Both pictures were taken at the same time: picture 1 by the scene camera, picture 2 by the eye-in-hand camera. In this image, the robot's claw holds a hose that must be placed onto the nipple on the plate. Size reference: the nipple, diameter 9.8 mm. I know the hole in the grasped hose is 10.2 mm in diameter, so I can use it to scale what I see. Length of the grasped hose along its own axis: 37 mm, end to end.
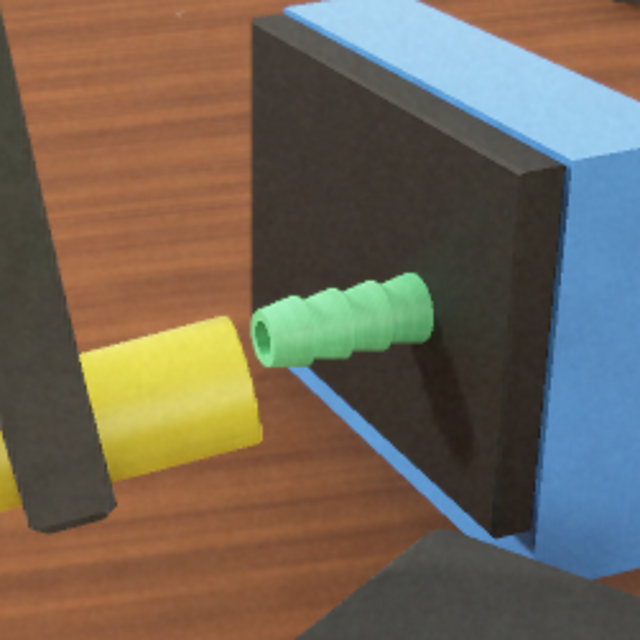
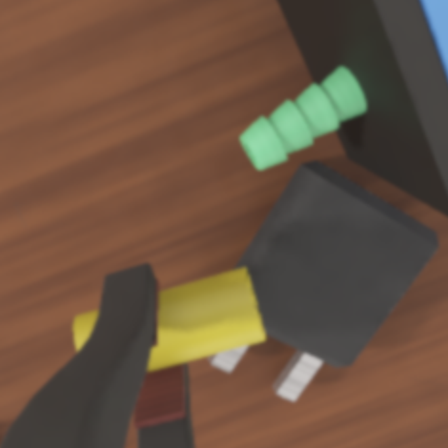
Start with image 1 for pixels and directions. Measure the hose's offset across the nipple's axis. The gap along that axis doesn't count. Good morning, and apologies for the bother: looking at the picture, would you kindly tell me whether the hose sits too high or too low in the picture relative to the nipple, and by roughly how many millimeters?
Too low, by 4 mm
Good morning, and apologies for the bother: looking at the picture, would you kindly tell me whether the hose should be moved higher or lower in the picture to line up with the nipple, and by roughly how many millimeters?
Higher, by 4 mm
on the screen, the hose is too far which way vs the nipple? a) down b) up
a
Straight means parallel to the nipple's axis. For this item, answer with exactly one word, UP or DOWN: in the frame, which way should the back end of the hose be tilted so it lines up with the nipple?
UP
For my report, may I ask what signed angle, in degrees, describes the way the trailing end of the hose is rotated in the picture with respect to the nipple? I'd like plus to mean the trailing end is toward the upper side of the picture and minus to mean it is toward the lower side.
-3°
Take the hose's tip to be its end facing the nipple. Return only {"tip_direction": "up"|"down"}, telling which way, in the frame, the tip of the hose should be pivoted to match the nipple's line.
{"tip_direction": "down"}
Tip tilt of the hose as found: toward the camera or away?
As found, the tip is tilted 15° toward the camera.
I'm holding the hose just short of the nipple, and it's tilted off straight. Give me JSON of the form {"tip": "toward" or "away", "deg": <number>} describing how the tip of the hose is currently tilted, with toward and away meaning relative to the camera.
{"tip": "toward", "deg": 15}
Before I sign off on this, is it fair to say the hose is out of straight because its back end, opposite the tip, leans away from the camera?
Yes
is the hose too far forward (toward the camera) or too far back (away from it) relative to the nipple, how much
too far forward, 26 mm
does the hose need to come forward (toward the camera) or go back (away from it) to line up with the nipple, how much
back, 26 mm
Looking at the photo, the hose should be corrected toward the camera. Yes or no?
No
